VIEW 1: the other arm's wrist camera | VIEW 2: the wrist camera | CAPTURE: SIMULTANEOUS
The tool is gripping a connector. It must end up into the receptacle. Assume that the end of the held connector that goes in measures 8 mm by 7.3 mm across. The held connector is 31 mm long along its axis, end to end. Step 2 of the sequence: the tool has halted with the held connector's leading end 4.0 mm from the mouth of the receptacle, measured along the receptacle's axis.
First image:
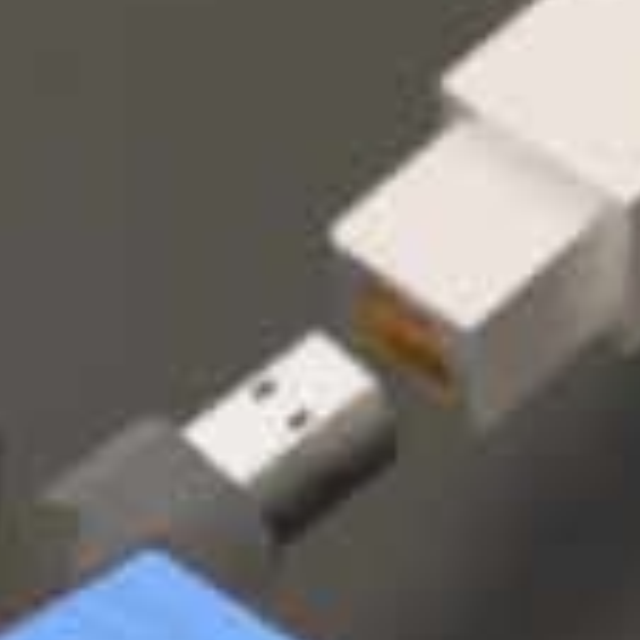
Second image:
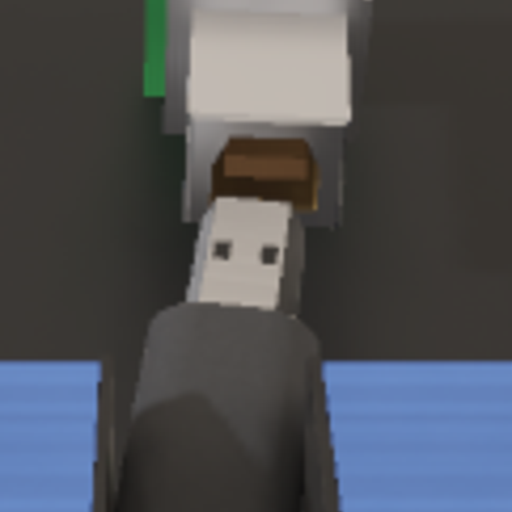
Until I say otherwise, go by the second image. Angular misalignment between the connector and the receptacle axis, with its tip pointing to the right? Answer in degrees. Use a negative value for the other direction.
6
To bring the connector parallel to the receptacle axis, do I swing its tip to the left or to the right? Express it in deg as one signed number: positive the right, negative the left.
-6
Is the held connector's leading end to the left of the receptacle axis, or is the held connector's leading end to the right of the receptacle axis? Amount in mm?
Left, 0.9 mm
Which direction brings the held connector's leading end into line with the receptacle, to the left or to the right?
Right
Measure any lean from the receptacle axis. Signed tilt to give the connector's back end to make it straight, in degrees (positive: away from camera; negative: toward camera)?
-3°
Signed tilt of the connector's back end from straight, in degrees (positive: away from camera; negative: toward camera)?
+3°
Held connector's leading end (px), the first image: (355, 388)
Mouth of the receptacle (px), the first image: (403, 337)
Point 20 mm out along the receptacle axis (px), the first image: (190, 523)
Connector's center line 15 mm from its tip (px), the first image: (180, 521)
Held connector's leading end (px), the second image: (253, 230)
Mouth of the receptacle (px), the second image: (265, 174)
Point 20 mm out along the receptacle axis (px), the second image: (265, 364)
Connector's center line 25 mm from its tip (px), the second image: (211, 491)
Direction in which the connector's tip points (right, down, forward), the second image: [0.14, -0.66, 0.73]
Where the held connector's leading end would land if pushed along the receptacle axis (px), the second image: (253, 194)
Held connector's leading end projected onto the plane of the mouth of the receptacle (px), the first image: (396, 352)
